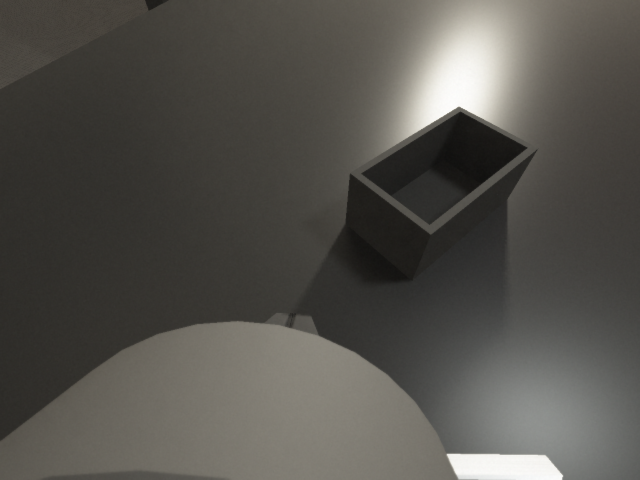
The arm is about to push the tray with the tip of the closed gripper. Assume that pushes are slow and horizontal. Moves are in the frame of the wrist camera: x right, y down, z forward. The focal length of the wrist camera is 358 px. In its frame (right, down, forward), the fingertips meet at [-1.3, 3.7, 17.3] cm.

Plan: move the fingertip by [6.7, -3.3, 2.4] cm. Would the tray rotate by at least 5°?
Yes.
